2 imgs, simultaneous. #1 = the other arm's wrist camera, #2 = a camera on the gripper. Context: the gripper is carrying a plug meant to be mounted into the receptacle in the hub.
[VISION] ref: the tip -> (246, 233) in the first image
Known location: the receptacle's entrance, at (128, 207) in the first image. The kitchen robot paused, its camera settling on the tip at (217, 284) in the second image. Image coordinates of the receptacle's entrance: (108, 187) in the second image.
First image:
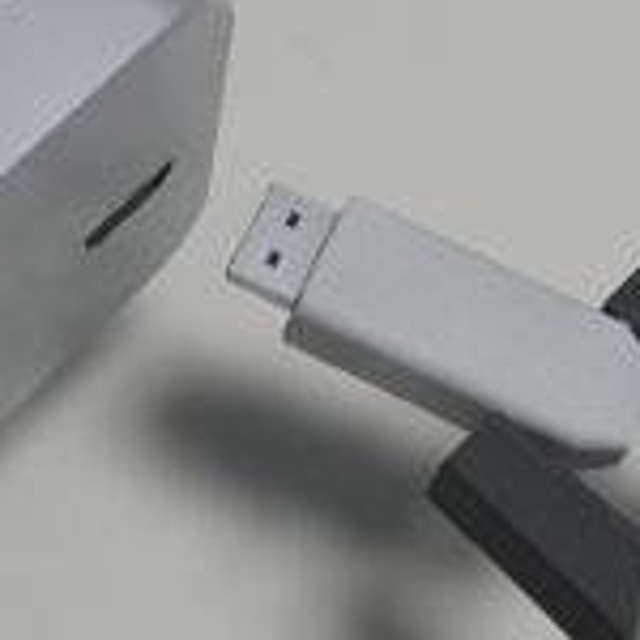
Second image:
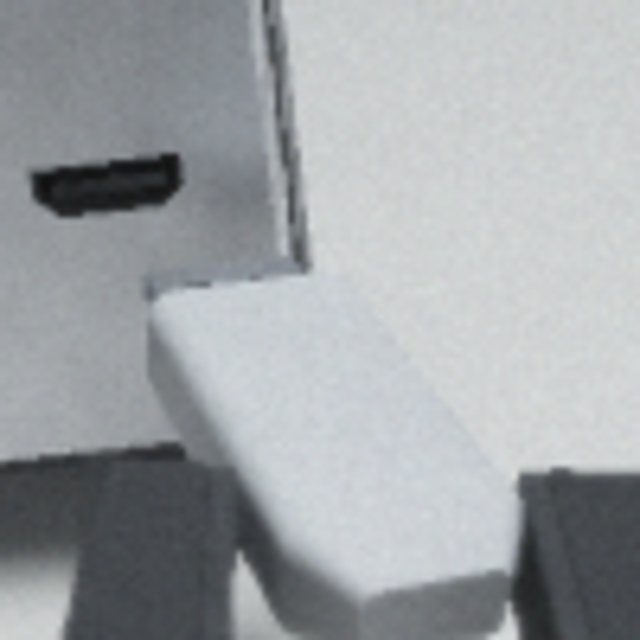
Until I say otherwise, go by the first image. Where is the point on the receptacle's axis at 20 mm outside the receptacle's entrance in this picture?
(255, 316)
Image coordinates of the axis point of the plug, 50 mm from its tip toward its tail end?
(630, 418)
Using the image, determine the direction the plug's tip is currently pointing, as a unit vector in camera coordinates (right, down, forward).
[-0.89, -0.44, 0.10]
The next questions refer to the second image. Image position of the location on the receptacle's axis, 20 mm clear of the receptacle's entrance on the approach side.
(91, 277)
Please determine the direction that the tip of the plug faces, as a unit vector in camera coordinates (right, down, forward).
[-0.32, -0.56, 0.77]
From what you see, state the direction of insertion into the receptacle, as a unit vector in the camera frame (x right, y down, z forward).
[0.00, -0.55, 0.84]
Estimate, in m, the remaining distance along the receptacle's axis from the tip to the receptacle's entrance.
0.0104 m
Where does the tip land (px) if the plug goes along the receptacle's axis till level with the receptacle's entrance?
(219, 237)
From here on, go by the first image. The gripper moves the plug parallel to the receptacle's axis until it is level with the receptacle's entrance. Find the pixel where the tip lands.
(182, 179)
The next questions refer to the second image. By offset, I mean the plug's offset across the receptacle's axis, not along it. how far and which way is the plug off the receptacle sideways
11.2 mm right
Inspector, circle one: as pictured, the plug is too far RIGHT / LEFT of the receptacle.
Right
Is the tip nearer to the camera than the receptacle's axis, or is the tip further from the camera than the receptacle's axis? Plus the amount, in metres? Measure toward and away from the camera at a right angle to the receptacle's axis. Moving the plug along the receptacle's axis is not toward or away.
Further, 0.0038 m
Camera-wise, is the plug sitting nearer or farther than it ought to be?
farther
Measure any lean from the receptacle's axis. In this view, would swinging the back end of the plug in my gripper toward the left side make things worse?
No
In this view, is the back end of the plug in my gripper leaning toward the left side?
No
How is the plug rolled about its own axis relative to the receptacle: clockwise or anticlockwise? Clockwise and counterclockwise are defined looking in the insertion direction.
Clockwise
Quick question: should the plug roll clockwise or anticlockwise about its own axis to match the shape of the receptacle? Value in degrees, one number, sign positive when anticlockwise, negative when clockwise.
8.4
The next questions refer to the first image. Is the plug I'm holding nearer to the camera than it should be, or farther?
It's farther than it should be.
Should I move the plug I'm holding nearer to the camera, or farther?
I should move it nearer.
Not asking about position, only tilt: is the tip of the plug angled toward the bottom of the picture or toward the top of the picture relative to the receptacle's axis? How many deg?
Down, 14.6 deg
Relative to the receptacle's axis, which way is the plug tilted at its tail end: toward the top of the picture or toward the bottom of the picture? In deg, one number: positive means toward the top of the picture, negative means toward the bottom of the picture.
14.6
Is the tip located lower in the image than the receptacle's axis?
No
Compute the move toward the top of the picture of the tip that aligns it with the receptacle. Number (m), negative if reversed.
-0.0067
